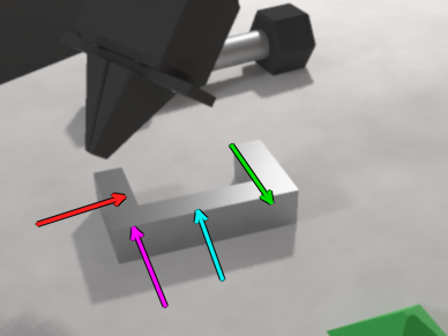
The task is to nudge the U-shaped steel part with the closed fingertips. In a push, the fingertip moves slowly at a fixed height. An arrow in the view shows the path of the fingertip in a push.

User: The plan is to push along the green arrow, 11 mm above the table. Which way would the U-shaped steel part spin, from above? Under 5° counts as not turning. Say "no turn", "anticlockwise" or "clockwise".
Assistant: clockwise
